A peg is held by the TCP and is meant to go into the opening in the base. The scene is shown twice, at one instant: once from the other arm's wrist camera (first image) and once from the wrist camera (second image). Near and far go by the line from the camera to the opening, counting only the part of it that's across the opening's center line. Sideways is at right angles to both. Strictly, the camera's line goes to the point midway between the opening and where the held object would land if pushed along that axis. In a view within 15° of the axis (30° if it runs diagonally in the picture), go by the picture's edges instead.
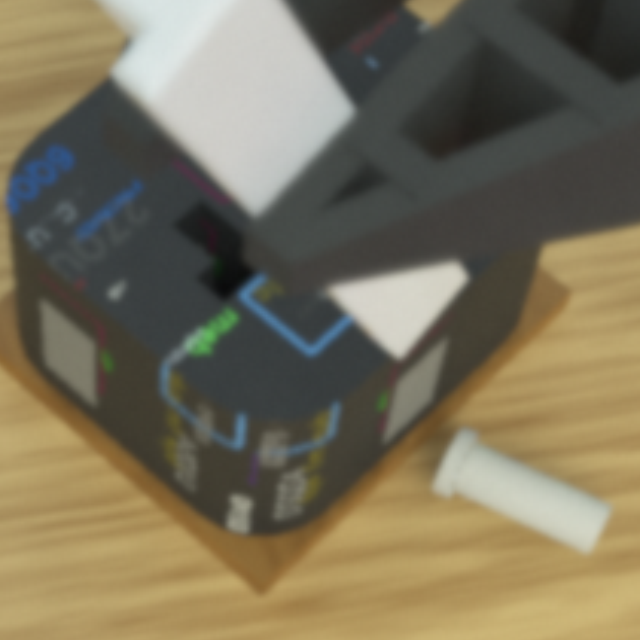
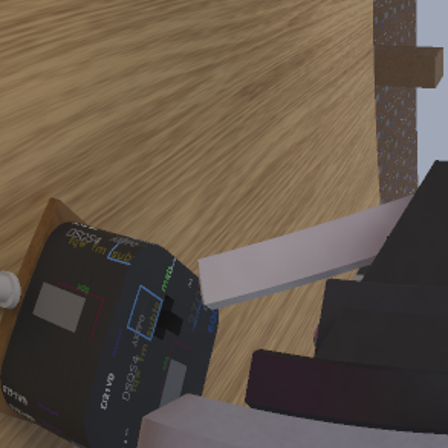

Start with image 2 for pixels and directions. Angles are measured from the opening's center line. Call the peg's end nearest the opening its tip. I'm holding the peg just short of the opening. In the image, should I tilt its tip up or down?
Up
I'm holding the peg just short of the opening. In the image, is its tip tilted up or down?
Down
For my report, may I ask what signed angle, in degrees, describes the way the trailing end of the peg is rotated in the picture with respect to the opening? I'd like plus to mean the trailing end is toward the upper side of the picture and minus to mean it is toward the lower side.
+26°
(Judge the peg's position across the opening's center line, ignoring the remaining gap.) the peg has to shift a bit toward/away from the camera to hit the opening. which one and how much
away, 26 mm
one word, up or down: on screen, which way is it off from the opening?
up
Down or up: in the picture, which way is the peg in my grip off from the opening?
up
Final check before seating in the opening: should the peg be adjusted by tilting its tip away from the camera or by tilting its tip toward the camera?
It should be adjusted by tilting its tip 5° away from the camera.
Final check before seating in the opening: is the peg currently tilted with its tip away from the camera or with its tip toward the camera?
It is tilted with its tip 5° toward the camera.
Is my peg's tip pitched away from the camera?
No.
